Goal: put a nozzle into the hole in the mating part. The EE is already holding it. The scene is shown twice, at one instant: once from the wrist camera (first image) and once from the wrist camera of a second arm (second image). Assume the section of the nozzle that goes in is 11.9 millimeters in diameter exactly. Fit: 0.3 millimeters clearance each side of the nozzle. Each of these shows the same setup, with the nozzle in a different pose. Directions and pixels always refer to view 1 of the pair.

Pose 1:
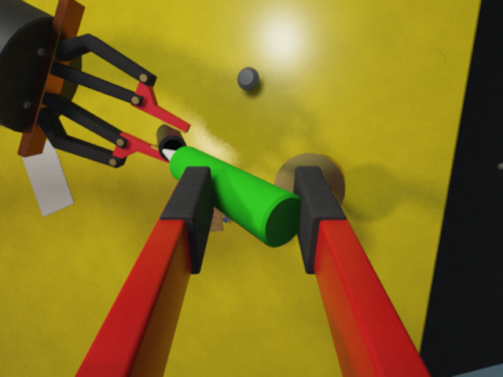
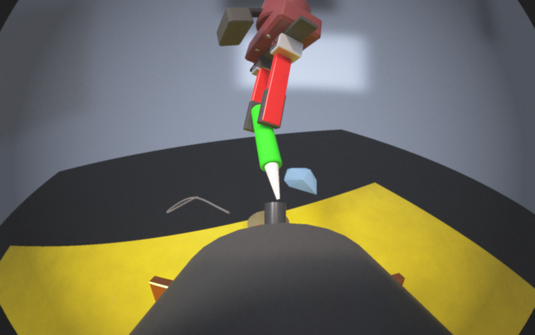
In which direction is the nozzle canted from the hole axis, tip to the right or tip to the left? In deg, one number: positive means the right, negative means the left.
-17
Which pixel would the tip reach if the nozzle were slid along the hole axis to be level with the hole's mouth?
(164, 149)

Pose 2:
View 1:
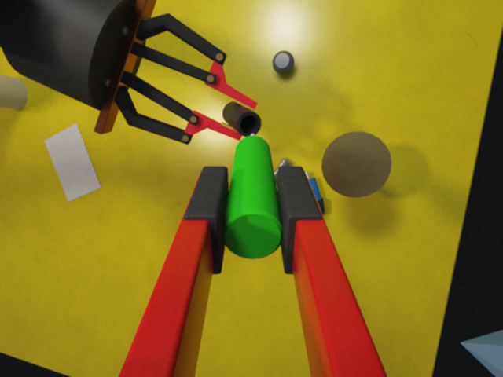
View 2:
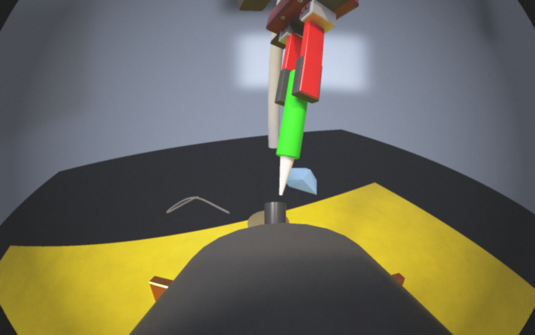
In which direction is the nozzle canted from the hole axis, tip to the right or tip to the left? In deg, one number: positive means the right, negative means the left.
21
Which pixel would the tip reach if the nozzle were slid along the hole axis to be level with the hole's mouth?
(248, 132)

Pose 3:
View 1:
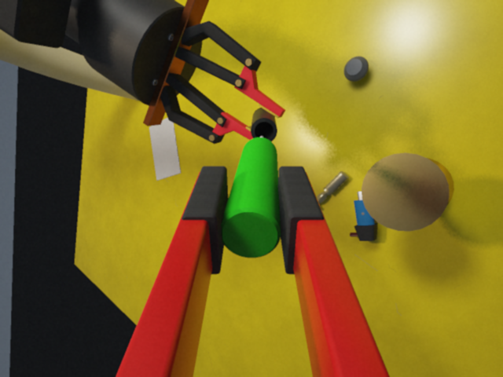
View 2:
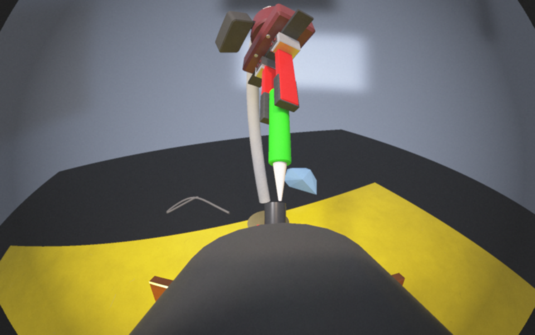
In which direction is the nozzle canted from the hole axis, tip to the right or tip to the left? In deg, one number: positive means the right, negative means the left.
2
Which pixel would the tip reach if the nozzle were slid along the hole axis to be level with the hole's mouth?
(261, 136)

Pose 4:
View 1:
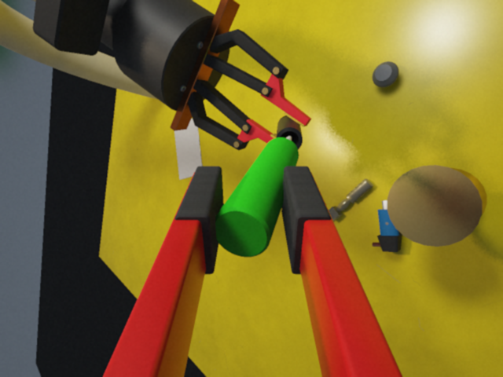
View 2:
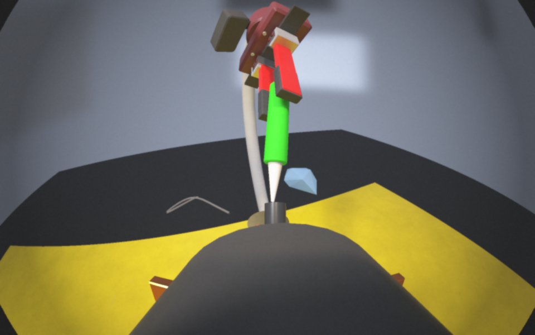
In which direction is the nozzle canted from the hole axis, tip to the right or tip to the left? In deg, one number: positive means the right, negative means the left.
9
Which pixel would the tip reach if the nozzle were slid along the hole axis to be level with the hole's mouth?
(289, 137)

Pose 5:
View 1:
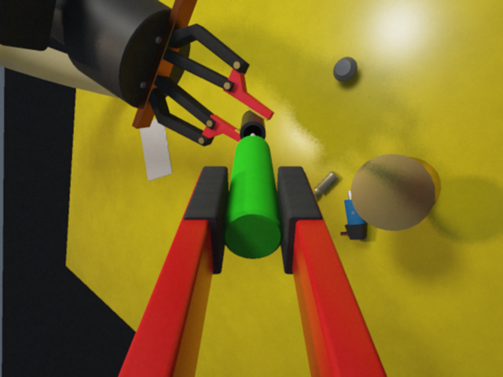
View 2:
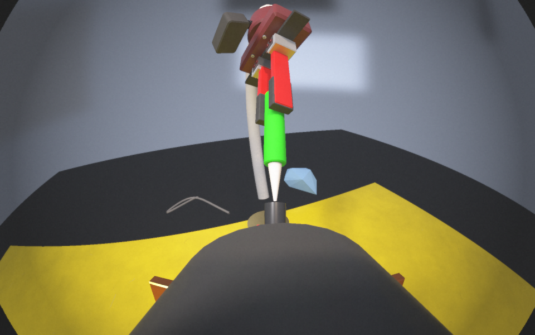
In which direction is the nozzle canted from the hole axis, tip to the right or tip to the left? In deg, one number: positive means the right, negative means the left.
0
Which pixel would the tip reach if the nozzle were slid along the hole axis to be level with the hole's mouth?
(252, 134)
